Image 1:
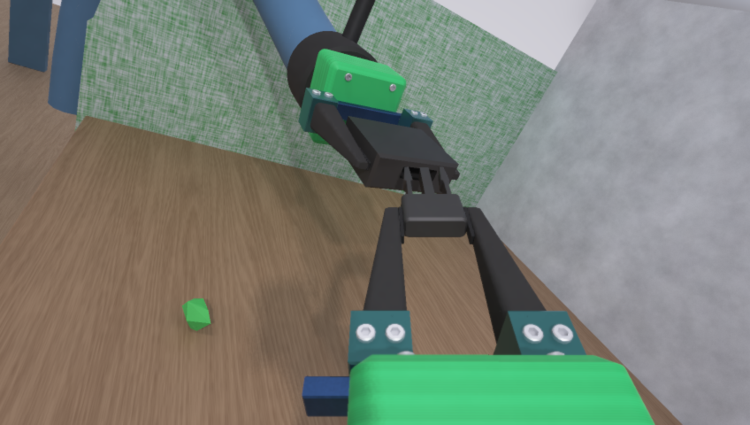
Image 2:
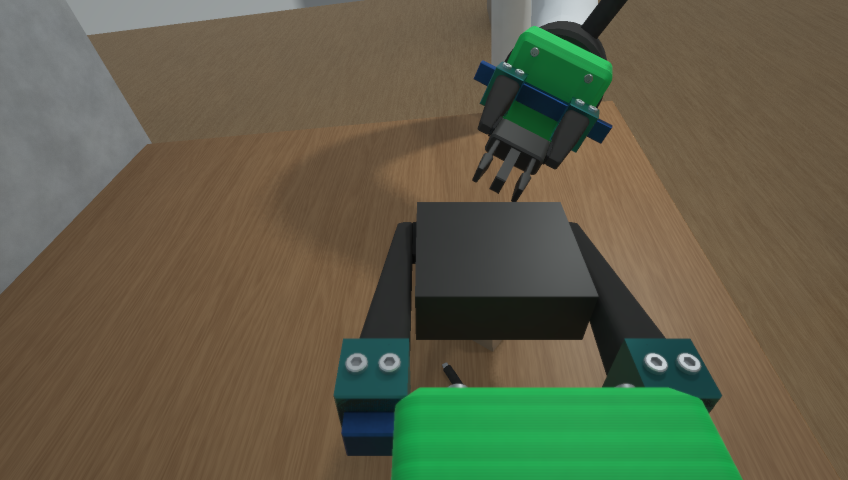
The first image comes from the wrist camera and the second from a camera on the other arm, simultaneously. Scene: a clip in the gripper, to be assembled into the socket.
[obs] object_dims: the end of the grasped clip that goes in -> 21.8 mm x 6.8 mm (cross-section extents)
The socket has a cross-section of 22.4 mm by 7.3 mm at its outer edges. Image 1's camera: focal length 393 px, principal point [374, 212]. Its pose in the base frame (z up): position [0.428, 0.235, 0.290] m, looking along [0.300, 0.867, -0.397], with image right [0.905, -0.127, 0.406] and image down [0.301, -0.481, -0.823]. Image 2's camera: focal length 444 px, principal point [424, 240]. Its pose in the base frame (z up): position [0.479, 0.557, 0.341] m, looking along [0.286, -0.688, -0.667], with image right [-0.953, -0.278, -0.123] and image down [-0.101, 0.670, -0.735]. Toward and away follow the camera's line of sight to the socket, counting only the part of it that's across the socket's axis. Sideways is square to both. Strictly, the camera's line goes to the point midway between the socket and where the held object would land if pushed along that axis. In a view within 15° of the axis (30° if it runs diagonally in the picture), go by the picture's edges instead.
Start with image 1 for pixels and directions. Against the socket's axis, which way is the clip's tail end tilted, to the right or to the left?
Left
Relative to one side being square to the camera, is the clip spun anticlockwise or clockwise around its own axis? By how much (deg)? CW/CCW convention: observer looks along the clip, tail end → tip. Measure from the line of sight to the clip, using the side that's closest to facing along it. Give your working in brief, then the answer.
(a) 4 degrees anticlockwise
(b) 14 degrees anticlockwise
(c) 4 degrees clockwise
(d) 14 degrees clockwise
Across its tip, its midline runs from [404, 172] to [443, 173]
Square to the camera, that would run from [404, 177] to [442, 168]
So it's rolled about 14° clockwise
Answer: d
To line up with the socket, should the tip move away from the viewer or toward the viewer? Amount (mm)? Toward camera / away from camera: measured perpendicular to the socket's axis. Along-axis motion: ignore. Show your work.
Image 1: tip at [423, 173], socket at [418, 174]
Image 2: tip at [497, 185], socket at [482, 217]
Let g be the gap along the axis, d the offset away from image 1's camera, and s the offset to the right in image 1
s ≈ 2.4 mm
In image 1 it looks 1.1 mm out along the axis: 0.67 g + 0.74 d - 0.01 s = 1.1
In image 2 it looks 11.5 mm out along the axis: 0.62 g - 0.28 d + 0.74 s = 11.5
Solving: g = 11.6 mm, d = -9.0 mm
Answer: Away, 9.0 mm
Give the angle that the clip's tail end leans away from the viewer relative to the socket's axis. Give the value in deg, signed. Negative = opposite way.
-17
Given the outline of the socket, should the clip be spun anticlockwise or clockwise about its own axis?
Clockwise
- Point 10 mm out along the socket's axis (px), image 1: [427, 183]
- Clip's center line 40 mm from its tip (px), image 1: [433, 217]
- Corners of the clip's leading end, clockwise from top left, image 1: [404, 166], [443, 166], [442, 179], [403, 178]
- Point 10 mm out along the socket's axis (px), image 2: [479, 202]
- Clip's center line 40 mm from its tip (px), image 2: [518, 144]
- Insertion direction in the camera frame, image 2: [0.00, 0.65, -0.76]
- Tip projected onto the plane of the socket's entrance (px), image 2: [500, 202]
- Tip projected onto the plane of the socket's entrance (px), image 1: [413, 161]
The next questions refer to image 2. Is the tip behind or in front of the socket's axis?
In front
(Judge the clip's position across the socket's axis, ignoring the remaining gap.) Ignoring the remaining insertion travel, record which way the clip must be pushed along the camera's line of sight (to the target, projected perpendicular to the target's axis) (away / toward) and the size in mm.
Away, 5.1 mm
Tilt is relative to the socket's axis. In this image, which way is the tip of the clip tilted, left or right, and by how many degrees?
Left, 20 degrees
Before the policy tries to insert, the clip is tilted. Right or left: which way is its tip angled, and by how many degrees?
Left, 20 degrees
